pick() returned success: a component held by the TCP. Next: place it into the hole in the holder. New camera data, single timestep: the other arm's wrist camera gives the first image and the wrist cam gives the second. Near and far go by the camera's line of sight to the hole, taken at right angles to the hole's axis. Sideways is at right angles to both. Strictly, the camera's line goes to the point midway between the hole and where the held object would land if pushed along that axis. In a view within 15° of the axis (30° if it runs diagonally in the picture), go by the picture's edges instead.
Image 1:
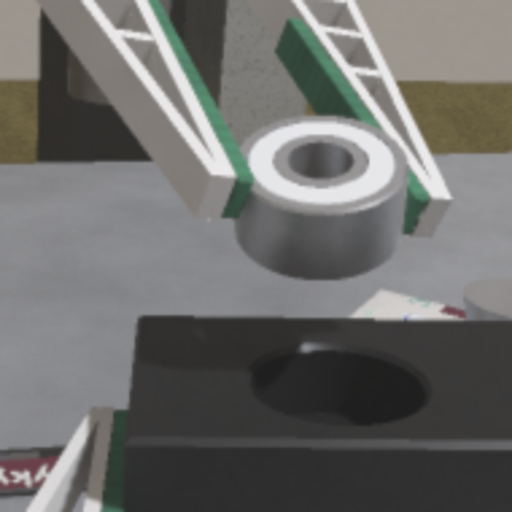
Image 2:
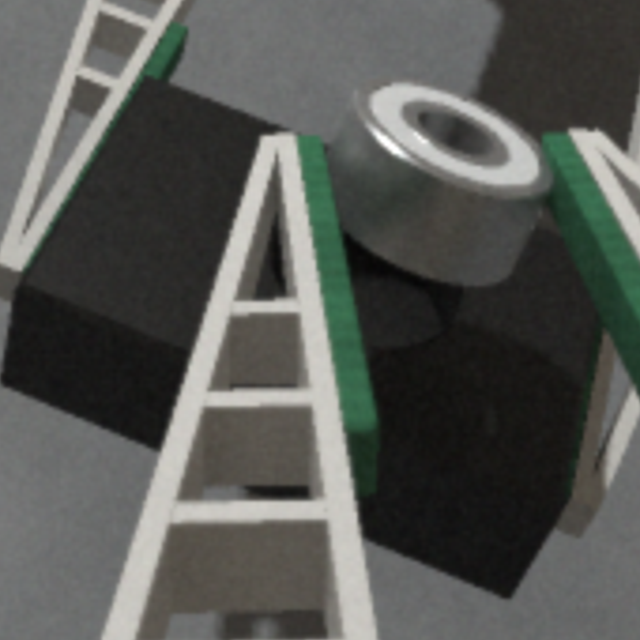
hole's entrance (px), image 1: (337, 381)
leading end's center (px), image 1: (318, 226)
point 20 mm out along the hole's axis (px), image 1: (349, 214)
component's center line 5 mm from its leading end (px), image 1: (319, 191)
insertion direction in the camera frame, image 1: [-0.02, 0.94, 0.34]
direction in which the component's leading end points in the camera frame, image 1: [0.04, 0.77, 0.63]
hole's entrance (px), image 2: (370, 261)
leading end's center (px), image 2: (415, 218)
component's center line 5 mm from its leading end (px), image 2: (437, 173)
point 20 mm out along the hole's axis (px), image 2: (422, 125)
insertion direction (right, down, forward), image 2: [-0.20, 0.76, 0.62]
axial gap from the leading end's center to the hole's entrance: 16.1 mm
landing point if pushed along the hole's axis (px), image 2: (372, 325)
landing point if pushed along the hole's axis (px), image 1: (310, 352)

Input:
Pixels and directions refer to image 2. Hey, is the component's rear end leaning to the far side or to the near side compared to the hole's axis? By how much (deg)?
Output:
19° to the far side

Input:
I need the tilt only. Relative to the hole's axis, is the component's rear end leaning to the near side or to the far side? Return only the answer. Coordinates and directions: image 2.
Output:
far side

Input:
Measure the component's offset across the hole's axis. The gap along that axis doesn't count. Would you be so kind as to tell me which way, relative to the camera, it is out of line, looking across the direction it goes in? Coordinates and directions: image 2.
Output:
Toward the camera

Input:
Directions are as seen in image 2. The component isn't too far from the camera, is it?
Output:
No, it isn't.

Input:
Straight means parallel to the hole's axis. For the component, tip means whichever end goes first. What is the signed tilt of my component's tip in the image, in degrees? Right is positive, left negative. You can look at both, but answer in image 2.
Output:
-3°

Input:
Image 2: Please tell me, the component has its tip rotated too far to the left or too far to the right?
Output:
Too far to the left.

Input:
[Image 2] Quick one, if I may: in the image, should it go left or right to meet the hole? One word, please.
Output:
left

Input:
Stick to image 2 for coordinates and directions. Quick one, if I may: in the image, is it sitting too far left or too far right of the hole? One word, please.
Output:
right

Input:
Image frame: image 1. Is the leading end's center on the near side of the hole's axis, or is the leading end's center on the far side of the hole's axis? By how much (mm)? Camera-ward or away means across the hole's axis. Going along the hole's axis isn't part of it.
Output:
7.3 mm to the far side

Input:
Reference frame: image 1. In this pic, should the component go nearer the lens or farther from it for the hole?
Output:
Nearer
